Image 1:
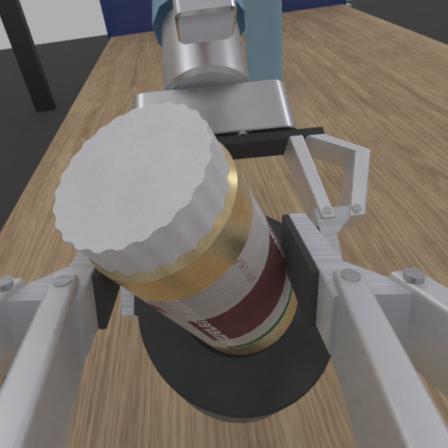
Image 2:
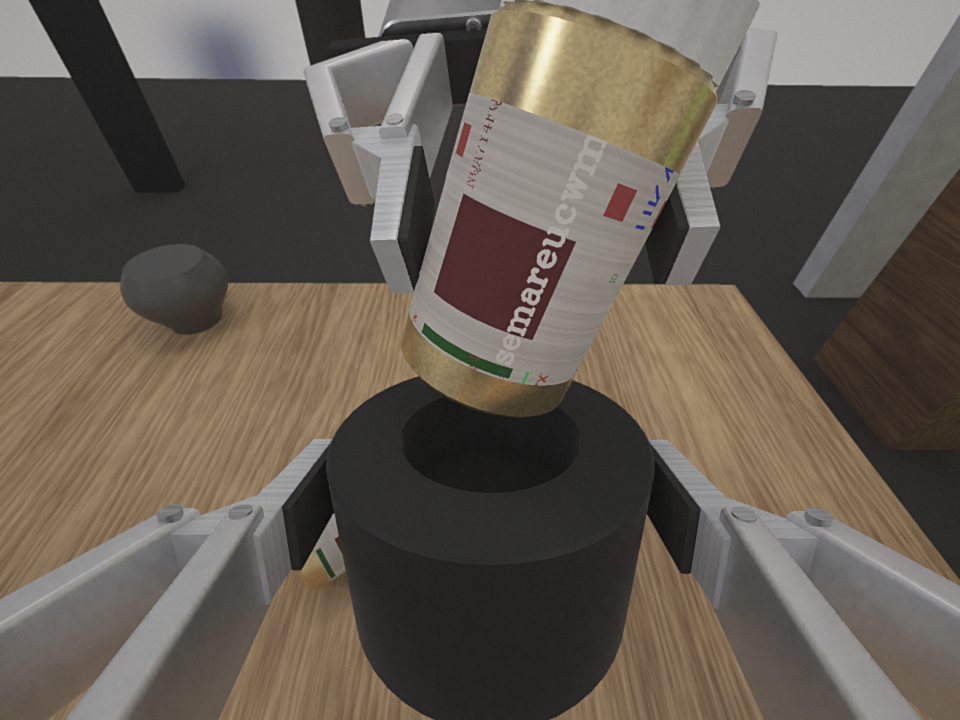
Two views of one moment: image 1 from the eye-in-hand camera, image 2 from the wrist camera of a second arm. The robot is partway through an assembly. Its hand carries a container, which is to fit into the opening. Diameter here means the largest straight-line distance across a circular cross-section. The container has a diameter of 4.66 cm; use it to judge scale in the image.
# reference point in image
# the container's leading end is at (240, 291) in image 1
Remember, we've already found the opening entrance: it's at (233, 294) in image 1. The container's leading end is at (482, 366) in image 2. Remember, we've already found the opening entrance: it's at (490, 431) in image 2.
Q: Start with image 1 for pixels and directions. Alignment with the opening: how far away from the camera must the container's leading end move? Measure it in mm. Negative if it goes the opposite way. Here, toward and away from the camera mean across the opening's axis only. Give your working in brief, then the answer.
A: Image 1: leading end at (240, 291), opening at (233, 294)
Image 2: leading end at (482, 366), opening at (490, 431)
Let g be the gap along the axis, d the offset away from image 1's camera, and s the offset to the right in image 1
s ≈ 3.0 mm
In image 1 it looks 1.5 mm out along the axis: 0.29 g + 0.96 d - 0.03 s = 1.5
In image 2 it looks 17.7 mm out along the axis: 0.83 g - 0.54 d + 0.11 s = 17.7
Solving: g = 18.4 mm, d = -3.9 mm
Answer: +3.9
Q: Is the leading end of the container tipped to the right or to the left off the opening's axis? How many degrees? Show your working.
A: Leading end at (240, 291)
50 mm back along its center line: (190, 235)
If it were straight, that would be at (245, 238)
The difference has a component of 55.9 px to the left
At about 3.27 px/mm, that's 55.9 / 3.27 = 17.1 mm
Its back end leans asin(17.1 / 50) = 20° that way, so its leading end points to the right
Answer: right, 20°
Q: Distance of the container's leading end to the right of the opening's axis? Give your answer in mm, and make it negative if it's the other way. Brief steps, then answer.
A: Leading end at (240, 291), opening at (233, 294)
Gap along the axis ≈ 18.3 mm
Pushed straight in, it lands at (239, 304)
Its miss has a component of 6.9 px to the right
Scale that way ≈ 2.26 px/mm
Offset = 6.9 / 2.26 = 3.1 mm
Answer: +3.1
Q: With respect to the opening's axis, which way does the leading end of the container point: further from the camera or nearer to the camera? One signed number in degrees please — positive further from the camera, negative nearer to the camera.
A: -1
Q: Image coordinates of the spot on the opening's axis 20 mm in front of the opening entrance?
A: (234, 279)
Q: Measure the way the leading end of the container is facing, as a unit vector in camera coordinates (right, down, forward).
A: [0.42, 0.62, 0.67]
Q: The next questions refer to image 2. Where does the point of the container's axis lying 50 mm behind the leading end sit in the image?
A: (554, 183)
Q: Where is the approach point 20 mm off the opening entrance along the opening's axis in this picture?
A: (490, 368)
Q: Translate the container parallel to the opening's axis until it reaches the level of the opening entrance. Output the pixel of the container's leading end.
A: (482, 423)
